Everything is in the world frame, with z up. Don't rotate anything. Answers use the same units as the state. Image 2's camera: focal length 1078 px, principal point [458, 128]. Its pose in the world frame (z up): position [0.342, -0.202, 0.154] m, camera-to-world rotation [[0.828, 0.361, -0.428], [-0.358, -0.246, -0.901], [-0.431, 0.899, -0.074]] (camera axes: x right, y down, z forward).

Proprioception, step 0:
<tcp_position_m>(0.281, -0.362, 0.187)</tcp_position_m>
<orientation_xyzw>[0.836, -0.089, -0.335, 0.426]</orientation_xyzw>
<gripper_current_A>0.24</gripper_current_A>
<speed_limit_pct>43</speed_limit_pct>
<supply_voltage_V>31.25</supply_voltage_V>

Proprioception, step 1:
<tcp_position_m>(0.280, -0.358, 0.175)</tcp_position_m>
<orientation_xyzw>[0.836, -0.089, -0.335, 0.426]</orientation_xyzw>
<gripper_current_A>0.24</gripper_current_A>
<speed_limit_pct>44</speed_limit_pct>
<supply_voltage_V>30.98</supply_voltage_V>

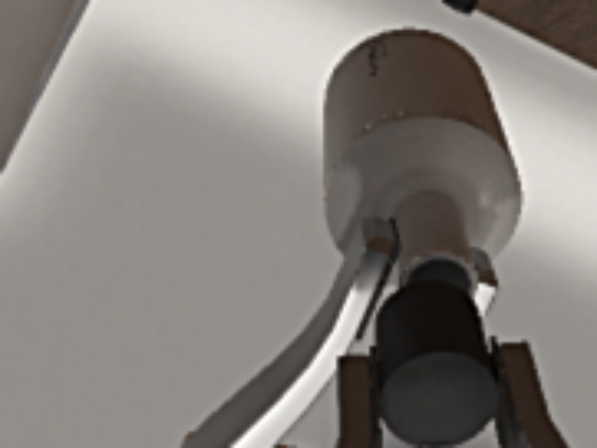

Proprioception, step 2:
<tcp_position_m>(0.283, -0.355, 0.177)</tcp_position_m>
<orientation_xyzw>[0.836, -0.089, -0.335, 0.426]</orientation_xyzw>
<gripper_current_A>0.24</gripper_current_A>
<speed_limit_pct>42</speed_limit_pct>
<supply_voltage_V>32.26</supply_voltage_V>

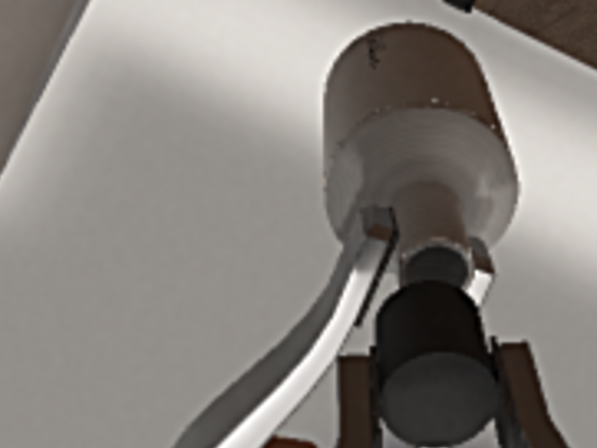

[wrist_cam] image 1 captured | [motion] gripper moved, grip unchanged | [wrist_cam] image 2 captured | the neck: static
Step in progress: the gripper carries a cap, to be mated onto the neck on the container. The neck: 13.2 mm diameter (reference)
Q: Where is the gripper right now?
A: (0.283, -0.355, 0.177)
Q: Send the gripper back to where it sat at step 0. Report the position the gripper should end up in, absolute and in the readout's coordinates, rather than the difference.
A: (0.281, -0.362, 0.187)
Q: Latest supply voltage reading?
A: 32.26 V
